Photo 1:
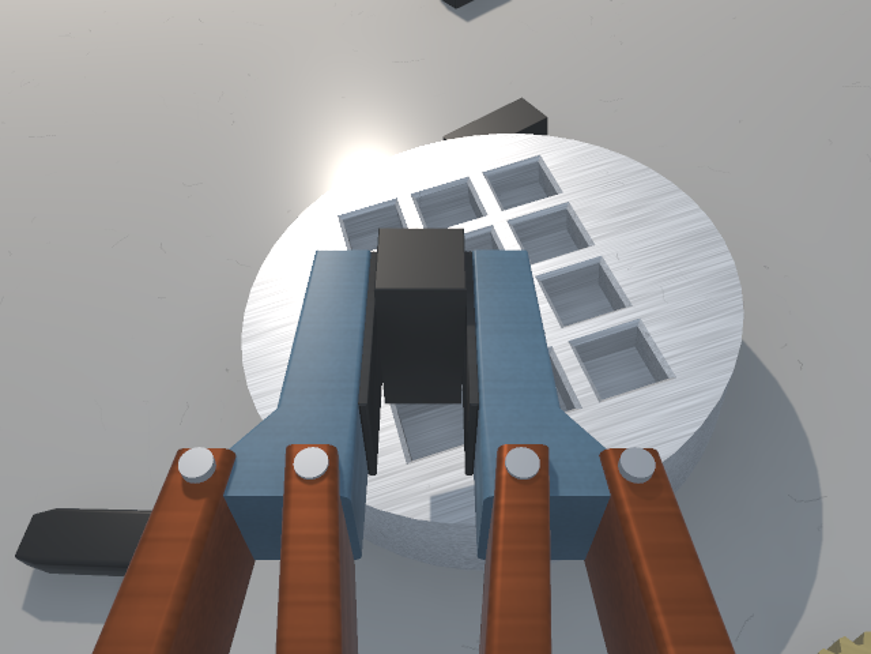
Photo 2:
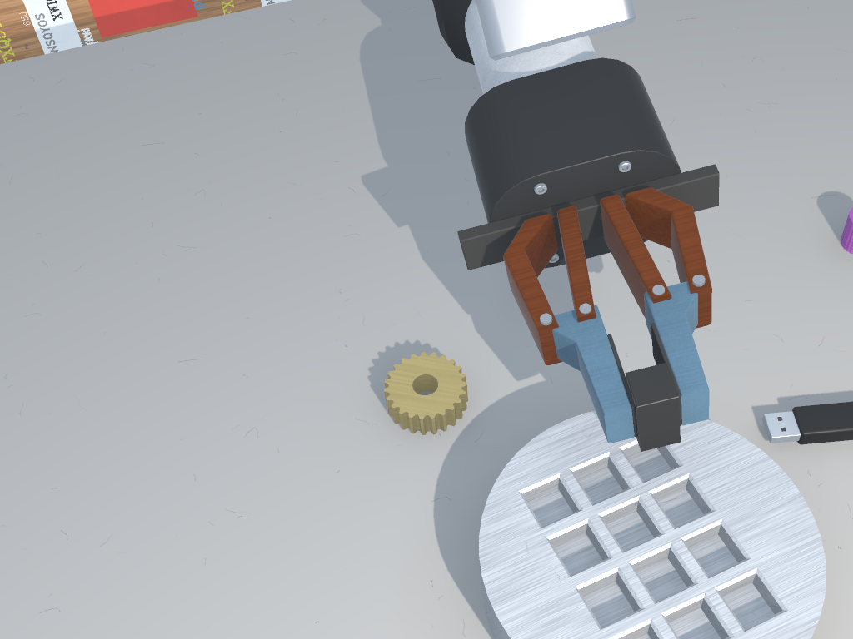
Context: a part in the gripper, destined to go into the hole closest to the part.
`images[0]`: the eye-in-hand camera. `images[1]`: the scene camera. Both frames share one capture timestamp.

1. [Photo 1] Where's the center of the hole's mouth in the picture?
[435, 417]

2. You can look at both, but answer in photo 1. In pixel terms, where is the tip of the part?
[423, 374]

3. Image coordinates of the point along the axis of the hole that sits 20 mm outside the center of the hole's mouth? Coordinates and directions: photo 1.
[421, 366]

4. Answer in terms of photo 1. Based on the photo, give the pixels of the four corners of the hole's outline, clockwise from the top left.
[393, 400], [459, 379], [480, 436], [410, 458]

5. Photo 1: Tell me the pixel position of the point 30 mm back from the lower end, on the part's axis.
[421, 267]

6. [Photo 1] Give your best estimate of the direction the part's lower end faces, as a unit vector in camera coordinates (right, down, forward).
[0.00, 0.65, 0.76]

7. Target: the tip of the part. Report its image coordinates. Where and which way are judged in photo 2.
[655, 430]

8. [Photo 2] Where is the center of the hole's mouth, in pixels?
[650, 456]

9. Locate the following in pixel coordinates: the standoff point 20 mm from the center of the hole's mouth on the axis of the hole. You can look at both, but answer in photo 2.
[655, 427]

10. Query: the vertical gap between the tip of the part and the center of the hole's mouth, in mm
17.5 mm

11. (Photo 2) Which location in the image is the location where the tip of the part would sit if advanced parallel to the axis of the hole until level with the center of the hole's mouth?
[650, 455]

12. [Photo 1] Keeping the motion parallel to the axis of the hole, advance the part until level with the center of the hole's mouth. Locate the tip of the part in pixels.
[435, 418]

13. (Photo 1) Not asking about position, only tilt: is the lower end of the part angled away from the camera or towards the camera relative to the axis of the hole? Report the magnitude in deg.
0 degrees

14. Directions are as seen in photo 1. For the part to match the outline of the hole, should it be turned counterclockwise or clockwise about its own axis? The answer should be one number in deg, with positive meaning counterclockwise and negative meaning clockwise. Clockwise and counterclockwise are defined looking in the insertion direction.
15

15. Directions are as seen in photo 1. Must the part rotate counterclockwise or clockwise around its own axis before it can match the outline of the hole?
Counterclockwise

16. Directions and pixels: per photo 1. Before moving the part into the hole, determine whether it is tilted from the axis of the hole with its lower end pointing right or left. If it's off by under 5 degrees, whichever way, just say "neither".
Left

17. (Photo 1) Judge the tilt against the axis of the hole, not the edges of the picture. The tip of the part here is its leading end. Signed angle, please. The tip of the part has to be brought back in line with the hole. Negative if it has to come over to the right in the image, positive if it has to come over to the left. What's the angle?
-9°

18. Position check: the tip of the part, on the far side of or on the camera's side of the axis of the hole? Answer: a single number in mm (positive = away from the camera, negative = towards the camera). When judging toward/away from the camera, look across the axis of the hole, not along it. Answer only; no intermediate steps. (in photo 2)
0.2
